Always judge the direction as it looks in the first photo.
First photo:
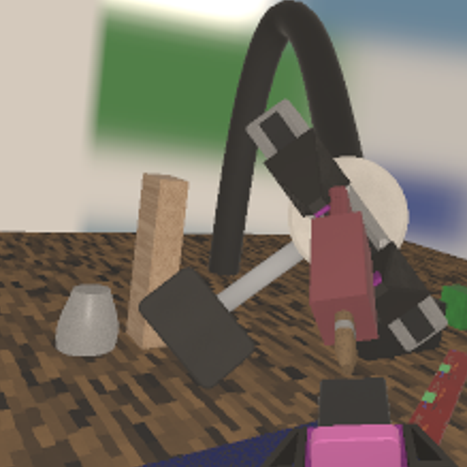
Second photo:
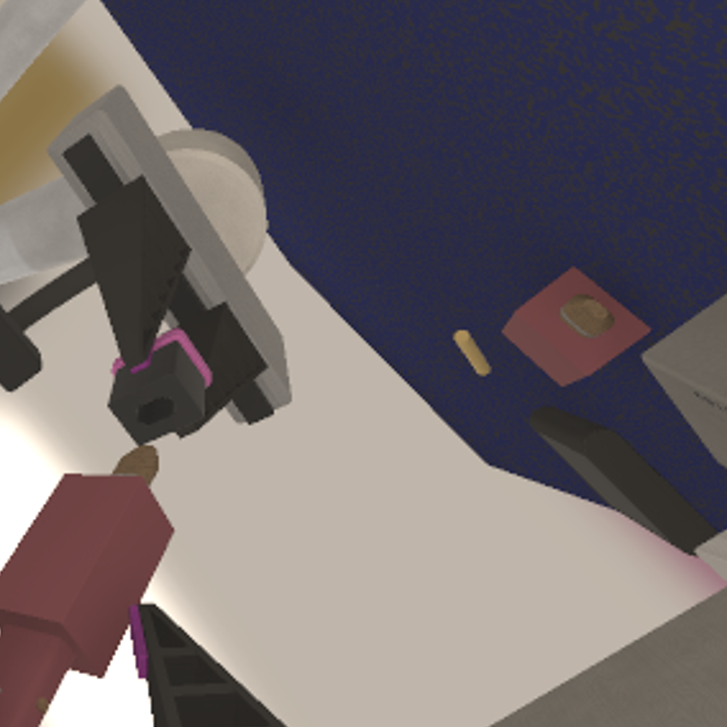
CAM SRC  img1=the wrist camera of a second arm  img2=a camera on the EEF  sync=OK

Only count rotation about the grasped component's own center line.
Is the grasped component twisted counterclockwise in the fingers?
no
